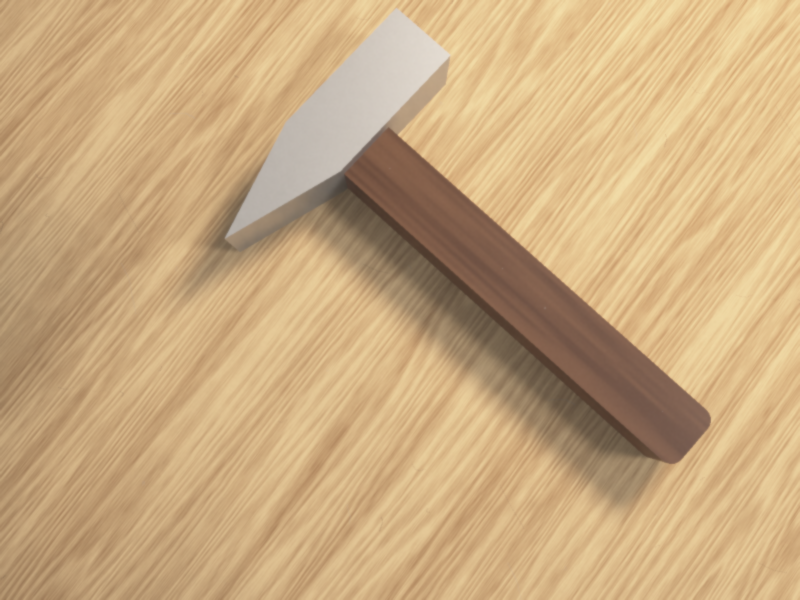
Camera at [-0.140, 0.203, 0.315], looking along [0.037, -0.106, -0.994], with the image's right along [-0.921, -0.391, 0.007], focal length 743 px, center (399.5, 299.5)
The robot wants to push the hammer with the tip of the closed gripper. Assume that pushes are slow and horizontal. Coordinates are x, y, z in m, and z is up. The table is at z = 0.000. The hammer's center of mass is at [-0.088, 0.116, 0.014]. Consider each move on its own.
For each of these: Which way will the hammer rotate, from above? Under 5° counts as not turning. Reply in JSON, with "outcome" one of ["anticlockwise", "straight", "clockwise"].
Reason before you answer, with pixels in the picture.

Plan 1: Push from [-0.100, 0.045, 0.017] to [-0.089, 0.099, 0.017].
Center of mass: [363, 141]
Path: [454, 1] to [381, 103]
Looking along the push, its line passes 0.002 m right of the center of mass.
That leaves almost no lever to turn it.
Answer: {"outcome": "straight"}

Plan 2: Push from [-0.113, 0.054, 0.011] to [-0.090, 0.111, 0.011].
Center of mass: [363, 141]
Path: [472, 37] to [371, 134]
The line of the push goes through the center of mass.
That leaves almost no lever to turn it.
Answer: {"outcome": "straight"}
